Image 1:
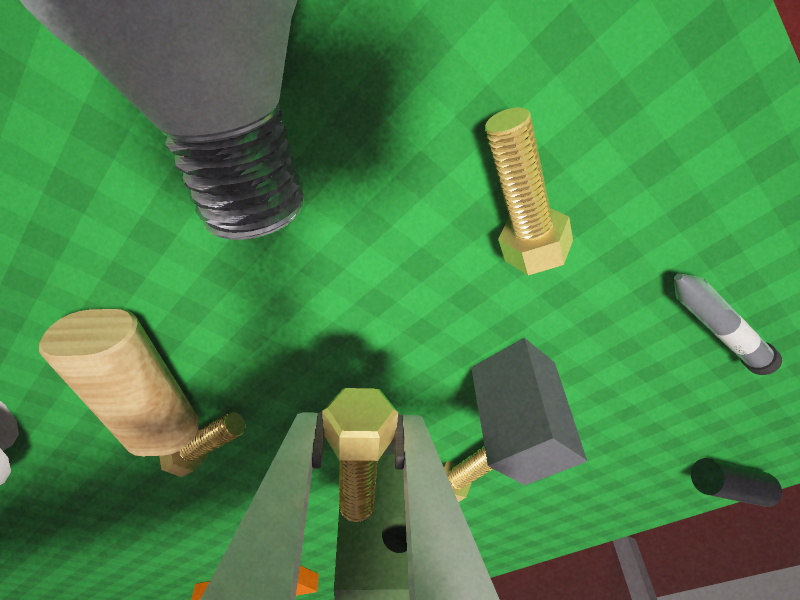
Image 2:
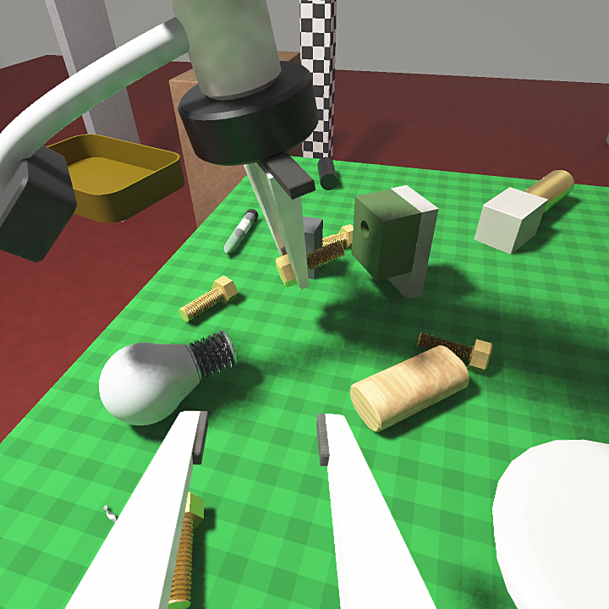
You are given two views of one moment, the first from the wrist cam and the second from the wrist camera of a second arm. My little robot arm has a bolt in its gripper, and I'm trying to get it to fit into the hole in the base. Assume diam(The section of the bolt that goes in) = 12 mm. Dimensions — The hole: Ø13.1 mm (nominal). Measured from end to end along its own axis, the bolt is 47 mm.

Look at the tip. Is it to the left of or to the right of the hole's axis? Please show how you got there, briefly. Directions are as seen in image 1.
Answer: Tip at (356, 506), hole at (399, 534)
Gap along the axis ≈ 27.1 mm
Pushed straight in, it lands at (356, 535)
Its miss has a component of 42.7 px to the left
Scale that way ≈ 2.62 px/mm
Offset = 42.7 / 2.62 = 16.3 mm
So: left

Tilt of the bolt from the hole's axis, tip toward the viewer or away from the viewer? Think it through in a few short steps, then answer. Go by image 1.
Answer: If it were straight, the bolt would be seen about 22° from end-on
It's seen about 33° from end-on
Its tail end leans 33 - 22 = 11° away from the viewer, so its tip points toward the viewer
So: toward

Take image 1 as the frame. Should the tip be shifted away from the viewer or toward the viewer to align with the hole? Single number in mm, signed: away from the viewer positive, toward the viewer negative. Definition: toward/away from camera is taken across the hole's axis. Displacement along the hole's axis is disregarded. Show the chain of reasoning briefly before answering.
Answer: Image 1: tip at (356, 506), hole at (399, 534)
Image 2: tip at (341, 248), hole at (364, 229)
Let g be the gap along the axis, d the offset away from image 1's camera, and s the offset to the right in image 1
s ≈ -16.3 mm
In image 1 it looks 5.3 mm out along the axis: 0.33 g + 0.94 d + 0.12 s = 5.3
In image 2 it looks 18.3 mm out along the axis: 0.9 g + 0.29 d + 0.34 s = 18.3
Solving: g = 27.1 mm, d = -1.8 mm
So: 1.8

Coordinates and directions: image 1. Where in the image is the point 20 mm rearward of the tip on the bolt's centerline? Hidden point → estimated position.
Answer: (358, 468)

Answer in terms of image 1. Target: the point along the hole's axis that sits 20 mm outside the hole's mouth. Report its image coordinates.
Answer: (403, 514)

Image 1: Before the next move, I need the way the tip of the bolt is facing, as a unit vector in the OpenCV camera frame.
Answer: [-0.08, 0.83, 0.55]

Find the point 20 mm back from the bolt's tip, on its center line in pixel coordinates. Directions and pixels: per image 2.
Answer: (315, 258)

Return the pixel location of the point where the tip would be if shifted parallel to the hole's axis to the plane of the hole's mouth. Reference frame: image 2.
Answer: (375, 239)

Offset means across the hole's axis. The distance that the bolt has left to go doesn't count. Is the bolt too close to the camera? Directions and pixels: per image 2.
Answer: Yes.
